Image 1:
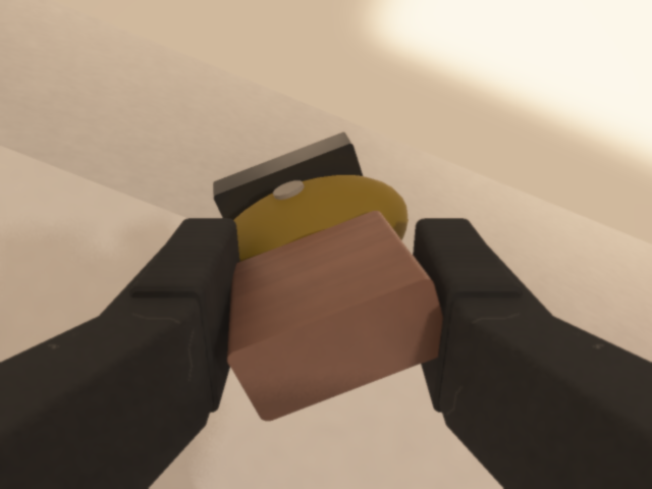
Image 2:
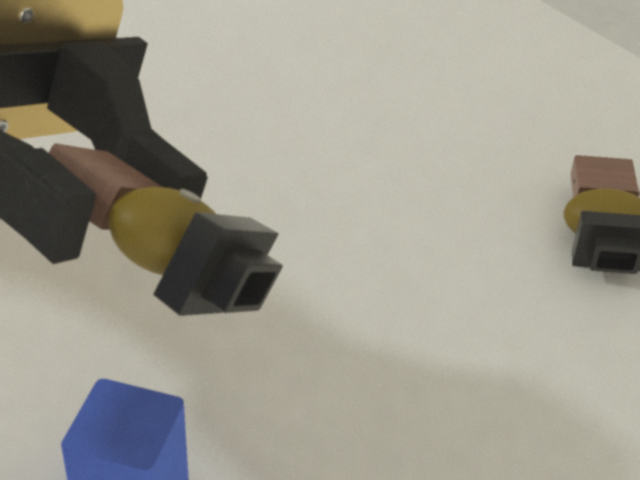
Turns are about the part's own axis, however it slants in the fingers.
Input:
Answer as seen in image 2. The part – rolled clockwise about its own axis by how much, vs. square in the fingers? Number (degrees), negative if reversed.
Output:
19
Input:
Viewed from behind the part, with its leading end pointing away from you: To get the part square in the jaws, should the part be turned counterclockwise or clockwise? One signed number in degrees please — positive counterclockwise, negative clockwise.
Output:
-19
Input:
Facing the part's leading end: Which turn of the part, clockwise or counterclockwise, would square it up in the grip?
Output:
Counterclockwise
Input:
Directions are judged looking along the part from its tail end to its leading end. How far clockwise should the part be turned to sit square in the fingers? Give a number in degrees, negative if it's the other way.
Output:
19
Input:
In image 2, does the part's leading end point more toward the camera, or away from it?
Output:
Toward
